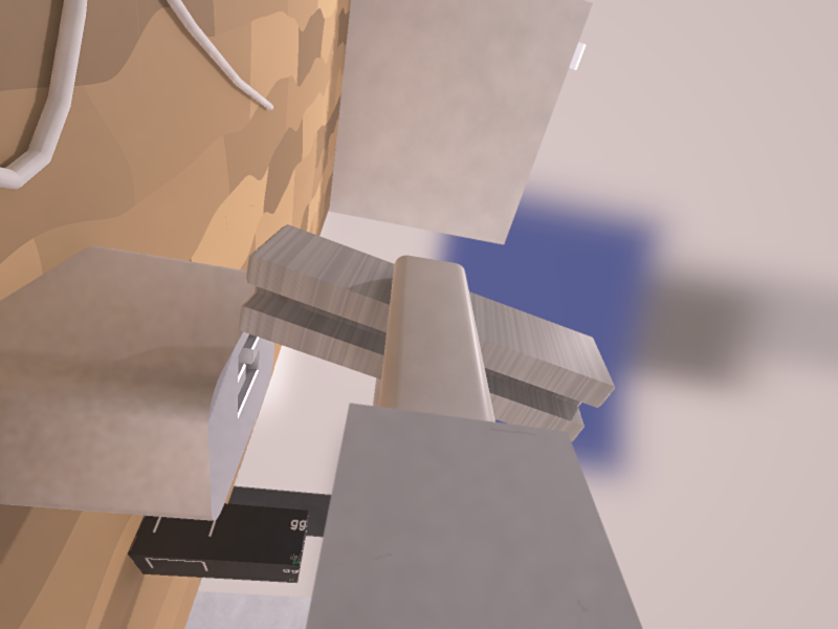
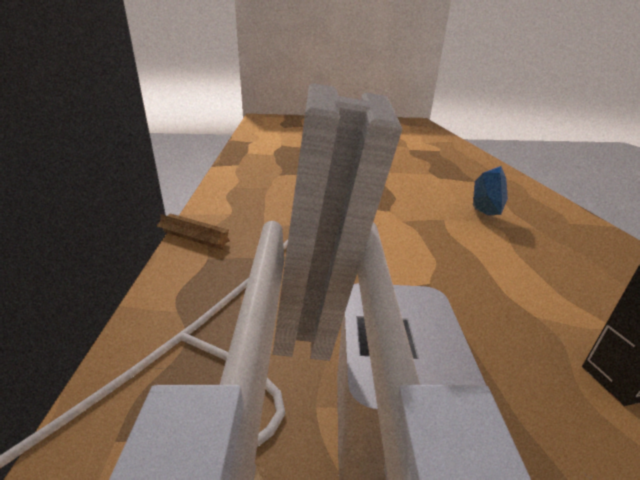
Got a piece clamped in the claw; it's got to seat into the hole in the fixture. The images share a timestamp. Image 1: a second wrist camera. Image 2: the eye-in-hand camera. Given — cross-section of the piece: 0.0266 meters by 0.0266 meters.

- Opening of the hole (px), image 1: (249, 363)
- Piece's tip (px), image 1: (260, 274)
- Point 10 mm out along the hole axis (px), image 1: (276, 367)
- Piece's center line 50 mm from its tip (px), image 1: (409, 327)
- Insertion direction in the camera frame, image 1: [-0.98, -0.15, -0.15]
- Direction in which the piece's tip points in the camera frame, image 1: [-0.94, -0.34, -0.09]
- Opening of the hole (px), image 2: (385, 335)
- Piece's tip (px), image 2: (302, 335)
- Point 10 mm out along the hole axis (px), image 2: (388, 321)
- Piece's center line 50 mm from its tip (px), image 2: (318, 259)
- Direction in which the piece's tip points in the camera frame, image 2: [-0.16, 0.78, 0.61]
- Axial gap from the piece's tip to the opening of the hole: 5 mm
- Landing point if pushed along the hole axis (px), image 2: (302, 342)
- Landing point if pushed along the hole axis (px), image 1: (245, 271)
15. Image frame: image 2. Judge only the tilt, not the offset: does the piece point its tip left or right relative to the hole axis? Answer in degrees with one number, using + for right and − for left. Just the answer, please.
-8.4
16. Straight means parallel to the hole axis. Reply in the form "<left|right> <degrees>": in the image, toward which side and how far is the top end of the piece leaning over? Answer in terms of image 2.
right 8.4
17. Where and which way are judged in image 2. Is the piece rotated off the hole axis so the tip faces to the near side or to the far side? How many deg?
Far side, 7.9°
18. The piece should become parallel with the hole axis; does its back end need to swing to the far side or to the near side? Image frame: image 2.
Far side
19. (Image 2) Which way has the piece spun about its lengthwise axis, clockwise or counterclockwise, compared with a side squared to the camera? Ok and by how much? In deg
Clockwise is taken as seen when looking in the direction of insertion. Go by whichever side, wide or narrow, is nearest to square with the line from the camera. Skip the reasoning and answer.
Counterclockwise, 7.0°
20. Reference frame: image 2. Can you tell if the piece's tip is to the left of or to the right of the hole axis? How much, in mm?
Left, 41 mm
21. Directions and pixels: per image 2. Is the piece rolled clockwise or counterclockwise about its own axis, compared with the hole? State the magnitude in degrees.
Counterclockwise, 2.0°
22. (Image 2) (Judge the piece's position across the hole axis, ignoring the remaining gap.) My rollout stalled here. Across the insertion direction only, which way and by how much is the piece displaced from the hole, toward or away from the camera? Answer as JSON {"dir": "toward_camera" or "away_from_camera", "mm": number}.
{"dir": "toward_camera", "mm": 11}
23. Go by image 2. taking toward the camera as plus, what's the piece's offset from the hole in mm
+11 mm
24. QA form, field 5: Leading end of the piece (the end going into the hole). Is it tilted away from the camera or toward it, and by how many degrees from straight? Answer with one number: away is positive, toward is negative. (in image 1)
2.9°
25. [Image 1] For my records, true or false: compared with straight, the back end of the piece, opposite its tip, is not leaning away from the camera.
True
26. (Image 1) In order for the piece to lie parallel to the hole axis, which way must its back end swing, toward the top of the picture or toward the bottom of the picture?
Up
